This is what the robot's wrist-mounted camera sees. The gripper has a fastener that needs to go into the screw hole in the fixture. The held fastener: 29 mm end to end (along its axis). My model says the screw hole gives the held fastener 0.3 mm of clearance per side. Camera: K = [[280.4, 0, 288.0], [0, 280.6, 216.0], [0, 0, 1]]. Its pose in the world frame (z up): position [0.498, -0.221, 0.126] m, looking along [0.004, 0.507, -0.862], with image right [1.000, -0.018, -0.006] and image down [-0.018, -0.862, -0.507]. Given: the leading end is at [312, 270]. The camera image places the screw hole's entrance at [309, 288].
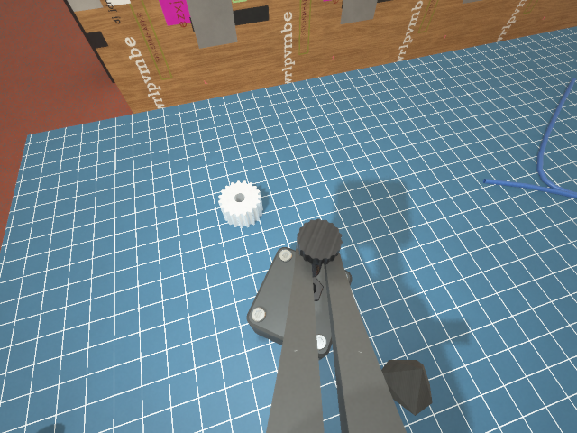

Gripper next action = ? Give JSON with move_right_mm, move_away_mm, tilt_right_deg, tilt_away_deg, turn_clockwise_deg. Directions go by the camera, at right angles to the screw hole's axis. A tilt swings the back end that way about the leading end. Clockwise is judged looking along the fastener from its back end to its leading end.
{"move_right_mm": 0.1, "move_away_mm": -0.2, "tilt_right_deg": 0, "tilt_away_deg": 0, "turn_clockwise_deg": 0}

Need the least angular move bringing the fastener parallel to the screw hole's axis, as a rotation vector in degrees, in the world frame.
[0, 0, 0]

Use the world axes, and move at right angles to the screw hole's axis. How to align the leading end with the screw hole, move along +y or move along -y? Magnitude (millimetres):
-y, 0.2 mm

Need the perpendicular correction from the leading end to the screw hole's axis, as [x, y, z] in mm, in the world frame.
[0.1, -0.2, 0.0]
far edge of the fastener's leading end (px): [314, 263]
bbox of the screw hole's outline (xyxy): [302, 281, 316, 295]
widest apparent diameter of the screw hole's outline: 14 px
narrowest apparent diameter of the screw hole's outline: 13 px
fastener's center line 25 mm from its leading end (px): [318, 244]
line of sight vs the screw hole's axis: 17 degrees
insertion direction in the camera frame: [0.01, 0.51, 0.86]
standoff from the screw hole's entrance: 24.7 mm
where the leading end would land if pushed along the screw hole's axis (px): [309, 287]
